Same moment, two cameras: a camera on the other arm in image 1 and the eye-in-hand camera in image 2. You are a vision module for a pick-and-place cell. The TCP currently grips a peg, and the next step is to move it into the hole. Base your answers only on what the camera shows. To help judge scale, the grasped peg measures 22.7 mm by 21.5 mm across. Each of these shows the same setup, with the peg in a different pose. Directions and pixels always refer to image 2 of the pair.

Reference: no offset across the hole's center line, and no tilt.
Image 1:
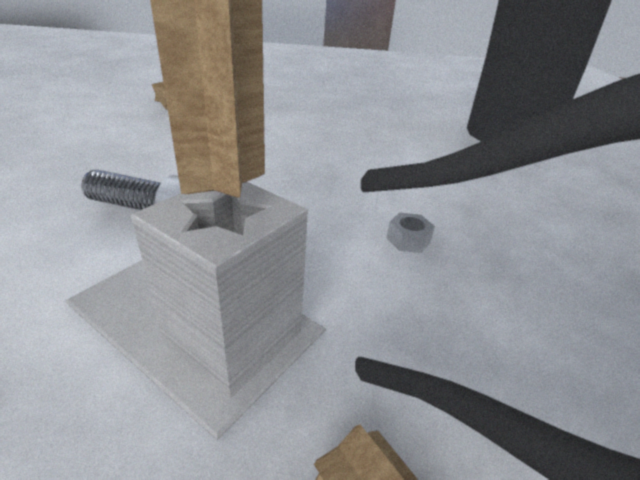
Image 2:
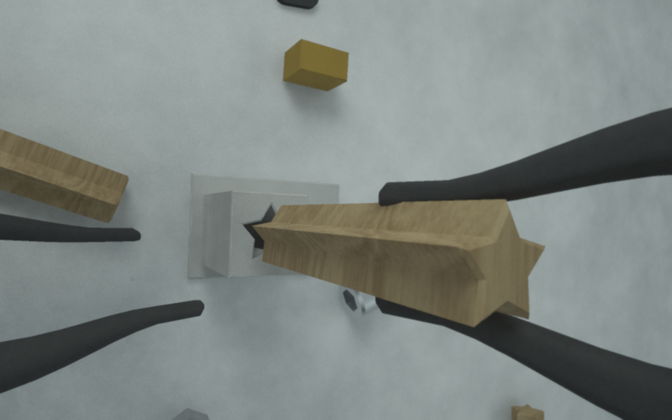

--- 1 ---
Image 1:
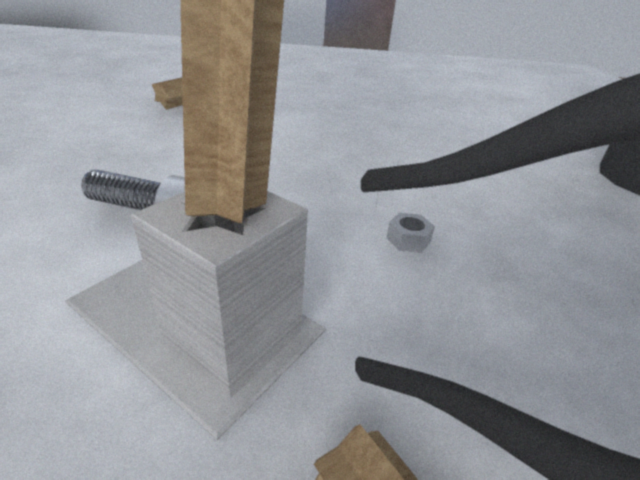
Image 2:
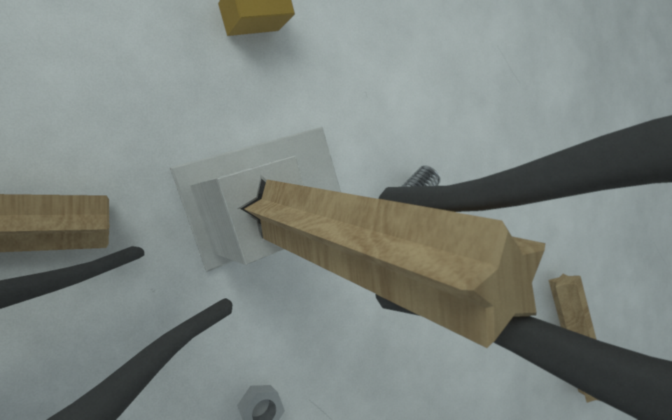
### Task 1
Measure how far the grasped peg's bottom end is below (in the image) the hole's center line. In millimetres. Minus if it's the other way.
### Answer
0.2
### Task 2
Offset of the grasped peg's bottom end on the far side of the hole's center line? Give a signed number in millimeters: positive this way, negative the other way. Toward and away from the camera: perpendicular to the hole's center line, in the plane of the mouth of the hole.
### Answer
0.1
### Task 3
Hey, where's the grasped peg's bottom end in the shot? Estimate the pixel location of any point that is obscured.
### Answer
[273, 209]
